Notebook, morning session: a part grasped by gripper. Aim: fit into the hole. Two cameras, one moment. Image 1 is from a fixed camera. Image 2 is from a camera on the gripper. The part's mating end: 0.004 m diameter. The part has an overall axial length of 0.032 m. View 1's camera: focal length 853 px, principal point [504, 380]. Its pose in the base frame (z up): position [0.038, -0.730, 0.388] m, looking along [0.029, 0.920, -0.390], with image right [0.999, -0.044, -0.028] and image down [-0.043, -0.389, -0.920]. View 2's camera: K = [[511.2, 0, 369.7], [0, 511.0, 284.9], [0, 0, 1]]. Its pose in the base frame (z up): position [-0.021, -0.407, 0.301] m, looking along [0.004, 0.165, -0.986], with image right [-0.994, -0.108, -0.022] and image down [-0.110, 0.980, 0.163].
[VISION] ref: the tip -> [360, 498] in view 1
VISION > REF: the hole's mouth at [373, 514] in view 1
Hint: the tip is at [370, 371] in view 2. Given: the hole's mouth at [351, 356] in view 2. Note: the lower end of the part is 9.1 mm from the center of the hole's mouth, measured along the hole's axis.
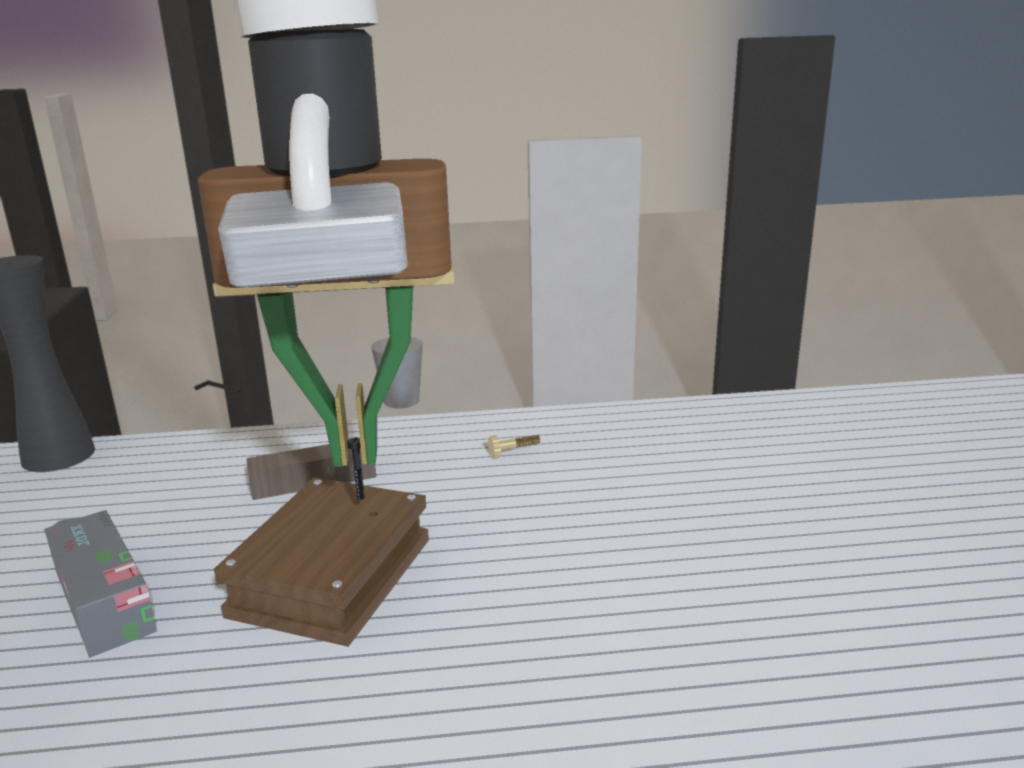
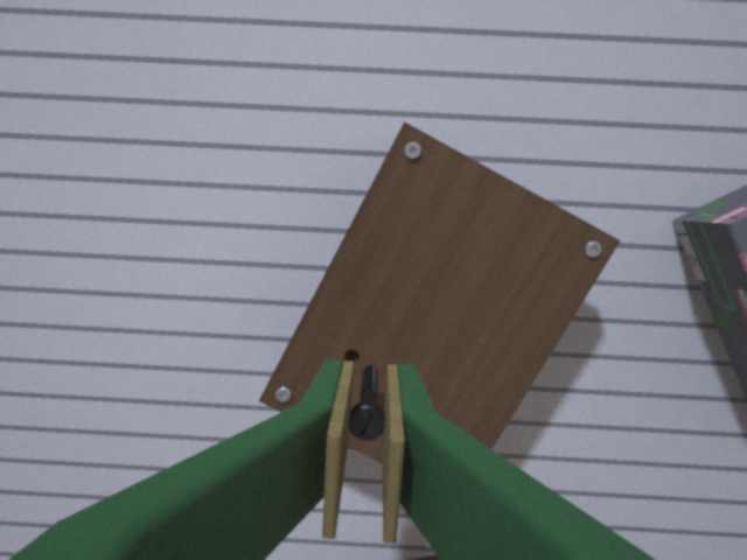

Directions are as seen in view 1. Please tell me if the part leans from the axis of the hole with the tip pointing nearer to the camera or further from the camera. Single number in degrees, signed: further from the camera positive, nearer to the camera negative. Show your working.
If it were straight, the part would be seen about 60° from end-on
It's seen about 60° from end-on
Its rear end leans 60 - 60 = 0°
Final answer: 0

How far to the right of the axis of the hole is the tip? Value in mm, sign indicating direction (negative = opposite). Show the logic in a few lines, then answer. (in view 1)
Tip at [360, 498], hole at [373, 514]
Gap along the axis ≈ 9.1 mm
Pushed straight in, it lands at [362, 513]
Its miss has a component of 10.8 px to the left
Scale that way ≈ 2.05 px/mm
Offset = 10.8 / 2.05 = 5.3 mm
Final answer: -5.3

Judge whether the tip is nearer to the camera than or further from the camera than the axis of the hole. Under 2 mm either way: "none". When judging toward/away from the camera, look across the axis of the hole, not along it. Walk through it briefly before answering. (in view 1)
View 1: tip at [360, 498], hole at [373, 514]
View 2: tip at [370, 371], hole at [351, 356]
Let g be the gap along the axis, d the offset away from view 1's camera, and s the offset to the right in view 1
s ≈ -5.3 mm
In view 1 it looks 8.5 mm out along the axis: 0.86 g + 0.52 d = 8.5
In view 2 it looks 2.9 mm out along the axis: 0.3 g + 0.93 d + 0.22 s = 2.9
Solving: g = 9.0 mm, d = 1.5 mm
Final answer: none
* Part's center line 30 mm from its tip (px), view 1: [355, 443]
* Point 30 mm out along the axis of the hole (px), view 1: [368, 460]
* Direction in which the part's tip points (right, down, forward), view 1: [0.03, 0.92, 0.39]
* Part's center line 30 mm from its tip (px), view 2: [367, 420]
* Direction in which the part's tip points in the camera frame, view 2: [0.02, -0.17, 0.99]
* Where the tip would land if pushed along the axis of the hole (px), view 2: [370, 361]
